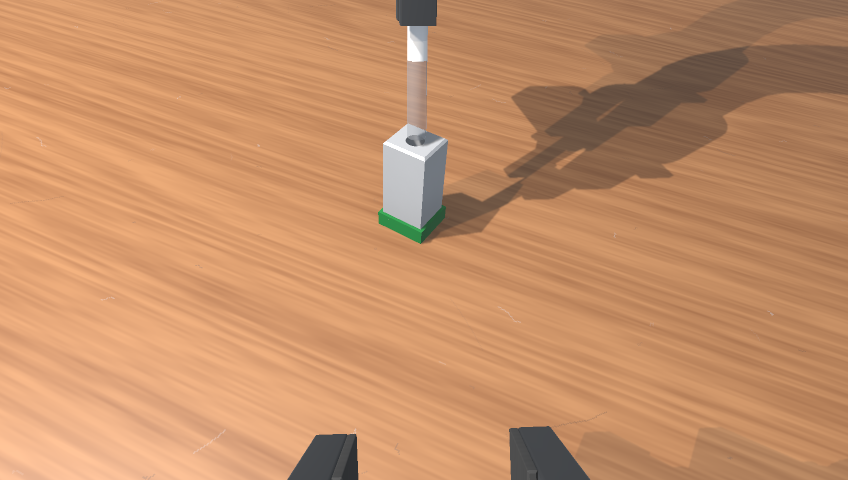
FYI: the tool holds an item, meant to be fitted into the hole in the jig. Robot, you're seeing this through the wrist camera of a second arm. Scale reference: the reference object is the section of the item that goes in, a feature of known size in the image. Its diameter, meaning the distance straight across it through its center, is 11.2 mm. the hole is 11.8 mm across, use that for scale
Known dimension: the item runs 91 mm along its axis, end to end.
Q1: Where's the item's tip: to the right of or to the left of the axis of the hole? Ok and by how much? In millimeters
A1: 1 mm right
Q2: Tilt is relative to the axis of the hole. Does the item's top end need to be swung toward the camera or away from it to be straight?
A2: The top end needs to be swung toward the camera.
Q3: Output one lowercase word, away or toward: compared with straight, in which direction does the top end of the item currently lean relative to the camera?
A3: away
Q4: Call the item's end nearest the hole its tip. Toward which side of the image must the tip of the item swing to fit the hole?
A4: Left
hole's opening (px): (415, 140)
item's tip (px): (416, 137)
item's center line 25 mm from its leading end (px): (417, 95)
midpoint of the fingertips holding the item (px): (415, 22)
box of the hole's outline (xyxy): [405, 135, 424, 146]
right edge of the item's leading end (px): (425, 138)
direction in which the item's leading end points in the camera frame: [-0.01, 0.89, 0.46]
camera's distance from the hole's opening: 33.8 cm
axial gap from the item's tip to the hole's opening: 3 mm
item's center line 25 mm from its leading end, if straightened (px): (418, 101)
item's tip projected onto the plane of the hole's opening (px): (416, 142)
